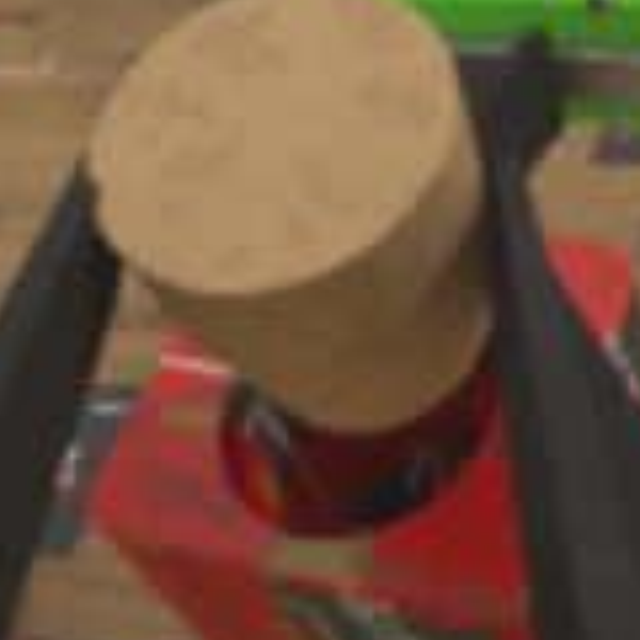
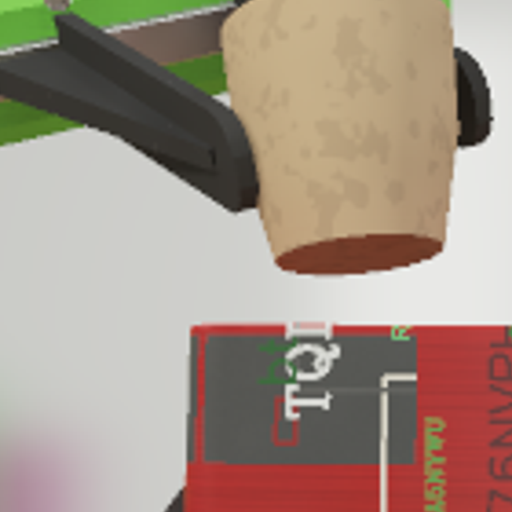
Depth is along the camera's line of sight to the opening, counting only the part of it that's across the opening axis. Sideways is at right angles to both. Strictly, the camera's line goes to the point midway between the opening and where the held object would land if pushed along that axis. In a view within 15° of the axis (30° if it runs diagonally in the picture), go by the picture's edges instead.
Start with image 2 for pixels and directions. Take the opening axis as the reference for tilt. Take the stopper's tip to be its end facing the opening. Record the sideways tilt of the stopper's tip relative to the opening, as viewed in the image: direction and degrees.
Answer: Right, 7°
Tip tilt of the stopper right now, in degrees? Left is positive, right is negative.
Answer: -7°
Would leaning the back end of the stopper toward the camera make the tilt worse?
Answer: No
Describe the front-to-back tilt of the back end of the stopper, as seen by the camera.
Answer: Leaning away from the camera
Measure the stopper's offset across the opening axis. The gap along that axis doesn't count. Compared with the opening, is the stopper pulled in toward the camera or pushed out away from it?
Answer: Pulled in
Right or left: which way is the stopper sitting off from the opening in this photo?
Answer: left
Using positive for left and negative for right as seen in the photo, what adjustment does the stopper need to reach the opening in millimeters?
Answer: -5 mm
